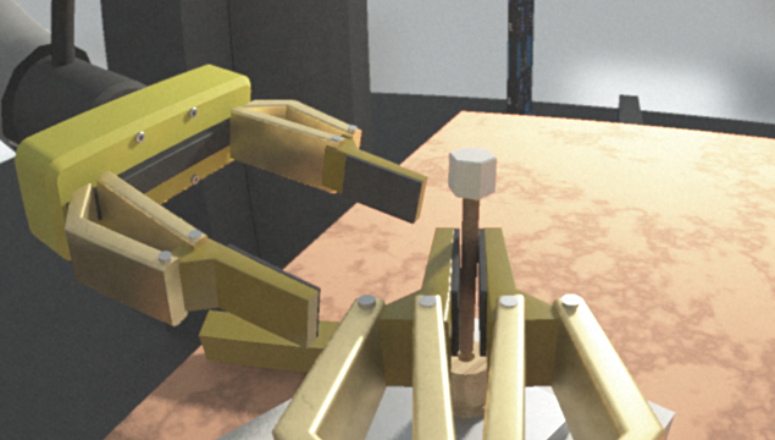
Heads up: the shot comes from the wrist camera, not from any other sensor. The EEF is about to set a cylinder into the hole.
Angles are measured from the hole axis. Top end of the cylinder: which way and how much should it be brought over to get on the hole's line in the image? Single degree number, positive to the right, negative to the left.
-2°
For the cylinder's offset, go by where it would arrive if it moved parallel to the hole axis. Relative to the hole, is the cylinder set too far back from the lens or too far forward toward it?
Too far forward toward the lens, 2.8 mm.
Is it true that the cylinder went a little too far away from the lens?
No
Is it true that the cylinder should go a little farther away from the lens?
Yes
